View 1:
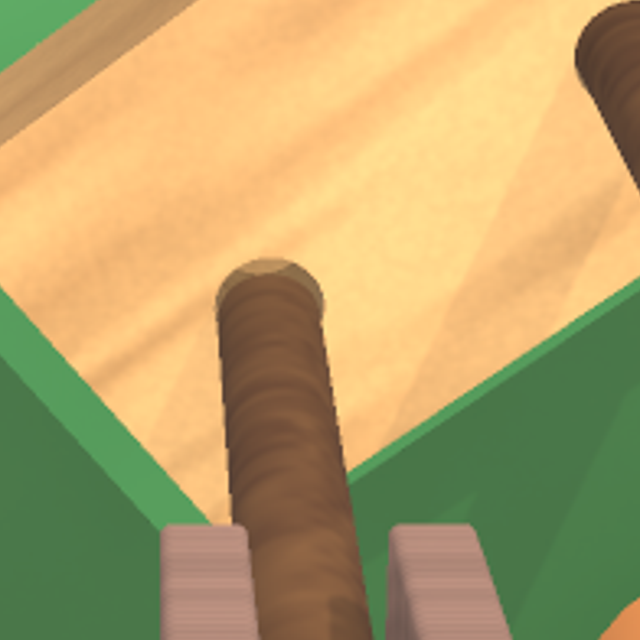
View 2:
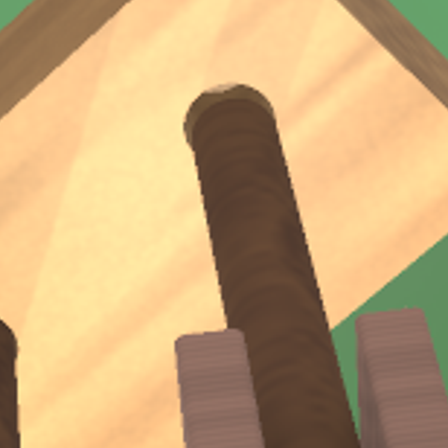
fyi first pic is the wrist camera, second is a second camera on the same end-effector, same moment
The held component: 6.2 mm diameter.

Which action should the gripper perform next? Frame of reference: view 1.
It's lined up and straight, so push it straight in.
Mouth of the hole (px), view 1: [269, 307]
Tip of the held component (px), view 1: [268, 320]
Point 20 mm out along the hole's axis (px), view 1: [288, 466]
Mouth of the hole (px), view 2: [229, 125]
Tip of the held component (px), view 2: [234, 137]
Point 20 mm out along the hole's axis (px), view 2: [260, 262]
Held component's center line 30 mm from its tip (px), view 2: [284, 358]
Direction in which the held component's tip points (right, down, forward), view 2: [-0.07, -0.53, 0.84]
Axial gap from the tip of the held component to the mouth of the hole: 1.9 mm
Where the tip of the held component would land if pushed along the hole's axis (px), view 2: [231, 125]
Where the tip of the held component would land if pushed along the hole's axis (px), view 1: [267, 307]
